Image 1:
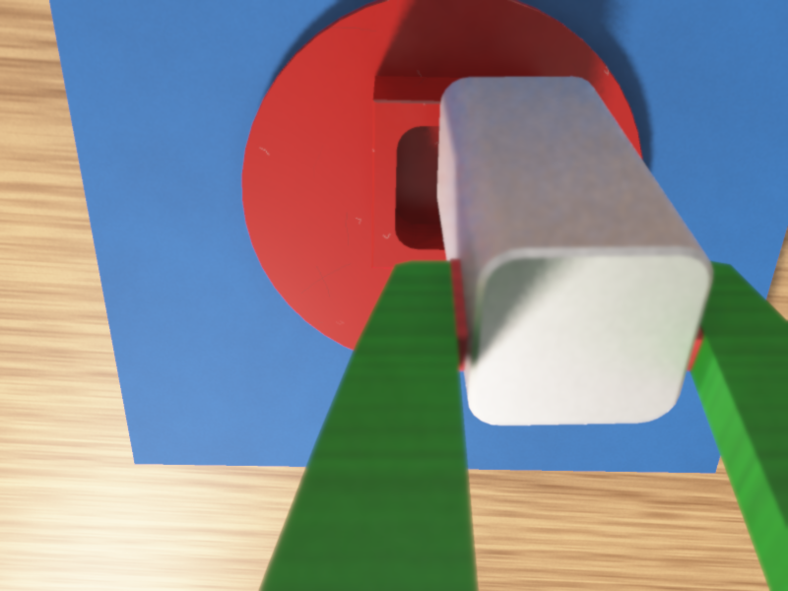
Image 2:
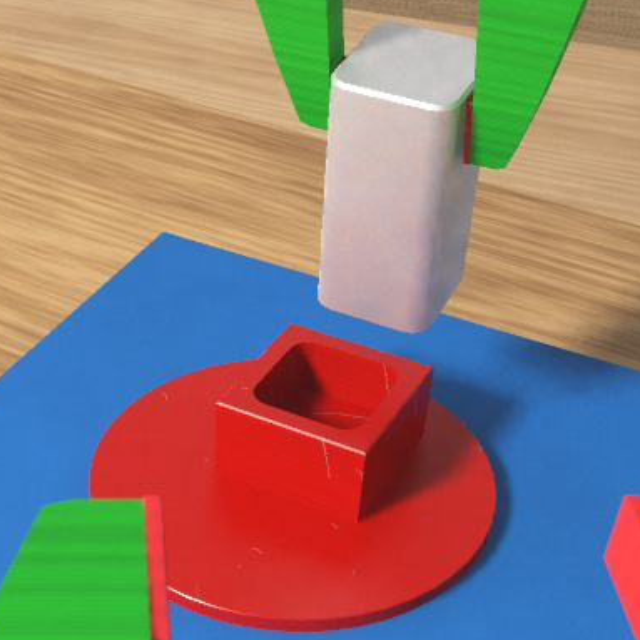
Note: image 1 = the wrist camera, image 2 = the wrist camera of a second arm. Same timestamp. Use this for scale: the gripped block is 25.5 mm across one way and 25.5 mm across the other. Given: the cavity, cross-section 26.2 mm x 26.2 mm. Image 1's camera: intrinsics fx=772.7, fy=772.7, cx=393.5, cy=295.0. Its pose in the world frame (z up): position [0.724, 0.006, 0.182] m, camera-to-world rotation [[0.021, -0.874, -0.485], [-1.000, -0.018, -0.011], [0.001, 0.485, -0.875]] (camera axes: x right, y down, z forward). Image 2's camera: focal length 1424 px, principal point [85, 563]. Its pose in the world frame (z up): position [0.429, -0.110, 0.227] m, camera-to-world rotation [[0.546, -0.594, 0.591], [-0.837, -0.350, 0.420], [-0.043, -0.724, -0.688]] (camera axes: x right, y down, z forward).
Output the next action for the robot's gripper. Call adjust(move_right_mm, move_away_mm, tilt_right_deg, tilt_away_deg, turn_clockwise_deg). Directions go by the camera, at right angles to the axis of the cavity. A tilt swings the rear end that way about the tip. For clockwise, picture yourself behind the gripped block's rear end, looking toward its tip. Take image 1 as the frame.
adjust(-11.3, 11.7, 1, -6, 1)
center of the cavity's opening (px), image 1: [461, 191]
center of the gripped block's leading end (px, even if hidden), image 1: [513, 149]
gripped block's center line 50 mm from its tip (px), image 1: [578, 327]
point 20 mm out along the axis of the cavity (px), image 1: [469, 232]
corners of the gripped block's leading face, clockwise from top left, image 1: [445, 80], [594, 79], [574, 210], [440, 212]
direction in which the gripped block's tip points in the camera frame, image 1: [-0.03, -0.57, 0.82]
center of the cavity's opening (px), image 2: [326, 384]
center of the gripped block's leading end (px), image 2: [390, 288]
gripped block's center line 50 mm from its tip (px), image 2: [412, 79]
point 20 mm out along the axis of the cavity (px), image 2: [333, 307]
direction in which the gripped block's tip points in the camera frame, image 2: [0.08, 0.65, 0.76]
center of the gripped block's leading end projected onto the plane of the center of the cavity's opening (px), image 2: [381, 358]
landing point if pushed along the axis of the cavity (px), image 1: [500, 118]

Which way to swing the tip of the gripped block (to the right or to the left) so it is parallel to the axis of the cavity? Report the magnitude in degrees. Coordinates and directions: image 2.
left, 1°
